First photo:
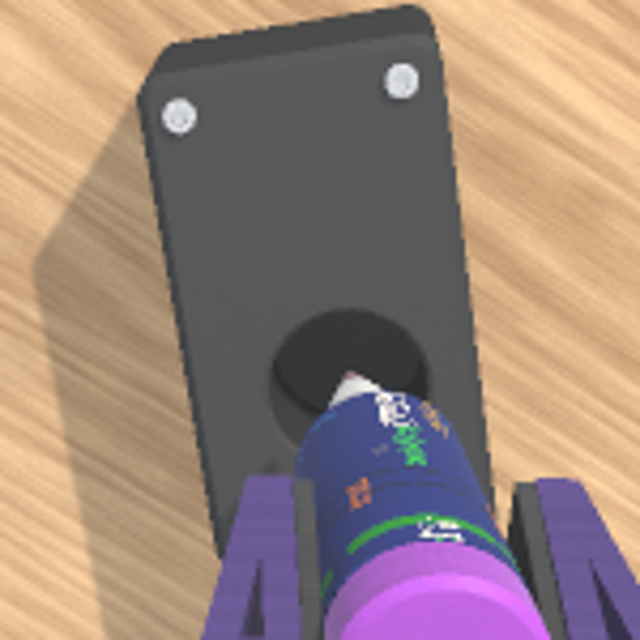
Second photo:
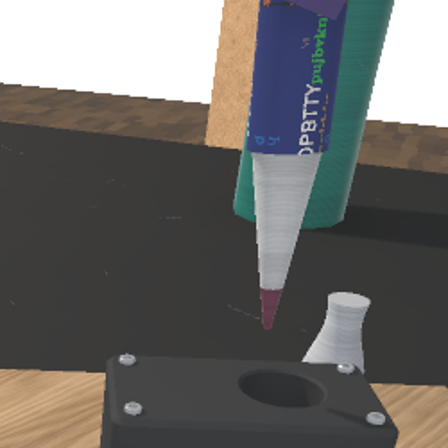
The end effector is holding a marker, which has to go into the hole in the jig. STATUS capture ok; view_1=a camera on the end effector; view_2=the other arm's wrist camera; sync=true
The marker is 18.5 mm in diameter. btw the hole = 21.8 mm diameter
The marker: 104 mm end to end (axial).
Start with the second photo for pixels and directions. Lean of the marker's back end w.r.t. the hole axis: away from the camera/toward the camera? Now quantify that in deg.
away, 4°
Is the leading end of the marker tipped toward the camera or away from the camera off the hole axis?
toward
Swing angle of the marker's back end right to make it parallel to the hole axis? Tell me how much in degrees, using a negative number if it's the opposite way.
4
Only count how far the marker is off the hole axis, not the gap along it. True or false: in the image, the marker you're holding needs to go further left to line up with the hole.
False
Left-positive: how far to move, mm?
-6.7 mm
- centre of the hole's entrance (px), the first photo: [348, 390]
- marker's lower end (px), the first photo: [350, 378]
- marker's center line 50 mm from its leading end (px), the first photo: [384, 492]
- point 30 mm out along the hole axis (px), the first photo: [347, 465]
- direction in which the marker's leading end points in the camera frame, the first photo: [0.01, -0.32, 0.95]
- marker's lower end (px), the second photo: [267, 328]
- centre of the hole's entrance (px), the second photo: [282, 387]
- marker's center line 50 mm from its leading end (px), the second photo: [290, 117]
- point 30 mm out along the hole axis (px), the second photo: [305, 277]
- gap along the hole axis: 15.9 mm
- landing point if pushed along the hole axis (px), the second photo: [256, 384]
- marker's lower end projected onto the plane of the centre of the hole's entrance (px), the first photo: [350, 343]
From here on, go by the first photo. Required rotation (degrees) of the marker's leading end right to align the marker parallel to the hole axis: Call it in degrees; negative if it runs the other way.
4
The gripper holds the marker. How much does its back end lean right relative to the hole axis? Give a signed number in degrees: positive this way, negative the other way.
4
